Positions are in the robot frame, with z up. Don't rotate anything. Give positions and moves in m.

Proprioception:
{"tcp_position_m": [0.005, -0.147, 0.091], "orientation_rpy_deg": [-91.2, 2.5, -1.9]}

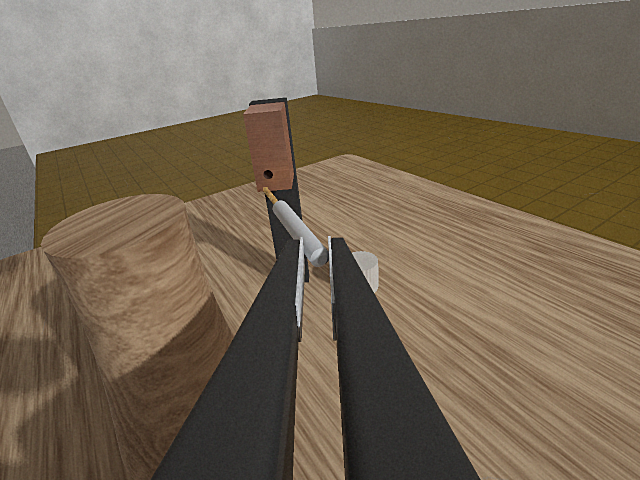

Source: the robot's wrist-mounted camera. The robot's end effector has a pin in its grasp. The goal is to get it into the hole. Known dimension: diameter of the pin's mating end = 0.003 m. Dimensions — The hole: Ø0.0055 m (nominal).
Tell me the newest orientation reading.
[-91.2, 2.5, -1.9]
